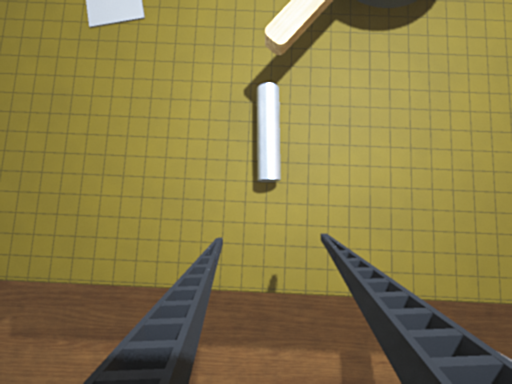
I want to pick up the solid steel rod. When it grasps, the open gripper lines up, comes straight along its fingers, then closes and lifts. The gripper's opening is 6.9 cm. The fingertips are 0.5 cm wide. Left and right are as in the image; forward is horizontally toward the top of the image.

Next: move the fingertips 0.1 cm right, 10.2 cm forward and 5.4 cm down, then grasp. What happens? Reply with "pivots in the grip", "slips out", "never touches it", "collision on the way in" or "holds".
never touches it

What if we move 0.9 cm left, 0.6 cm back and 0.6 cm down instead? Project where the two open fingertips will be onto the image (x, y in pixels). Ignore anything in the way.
(211, 247) and (305, 243)

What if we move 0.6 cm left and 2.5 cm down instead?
(220, 236) and (304, 233)

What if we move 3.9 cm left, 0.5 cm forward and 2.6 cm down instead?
(180, 231) and (263, 227)

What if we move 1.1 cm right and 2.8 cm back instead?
(238, 282) and (337, 278)

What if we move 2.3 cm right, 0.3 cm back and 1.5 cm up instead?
(255, 249) and (363, 244)

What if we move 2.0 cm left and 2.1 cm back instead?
(193, 271) and (292, 267)

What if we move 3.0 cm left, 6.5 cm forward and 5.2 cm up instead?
(150, 122) and (286, 117)
